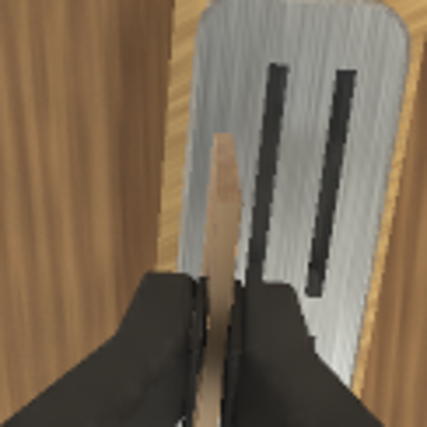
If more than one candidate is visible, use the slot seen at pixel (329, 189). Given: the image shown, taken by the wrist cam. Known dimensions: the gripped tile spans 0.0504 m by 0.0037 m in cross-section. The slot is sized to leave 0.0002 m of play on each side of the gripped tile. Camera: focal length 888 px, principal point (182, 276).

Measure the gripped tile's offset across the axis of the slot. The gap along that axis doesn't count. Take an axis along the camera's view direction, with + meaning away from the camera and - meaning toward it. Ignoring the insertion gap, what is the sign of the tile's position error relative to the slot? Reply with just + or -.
+
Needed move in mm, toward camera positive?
6.9 mm
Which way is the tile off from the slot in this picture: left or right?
left
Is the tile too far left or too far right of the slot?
left
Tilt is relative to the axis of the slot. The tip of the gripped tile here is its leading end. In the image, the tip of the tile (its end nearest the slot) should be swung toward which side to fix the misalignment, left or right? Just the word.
right
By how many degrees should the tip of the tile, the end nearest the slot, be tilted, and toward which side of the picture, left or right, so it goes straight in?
3° to the right
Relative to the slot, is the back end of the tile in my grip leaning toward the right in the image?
Yes
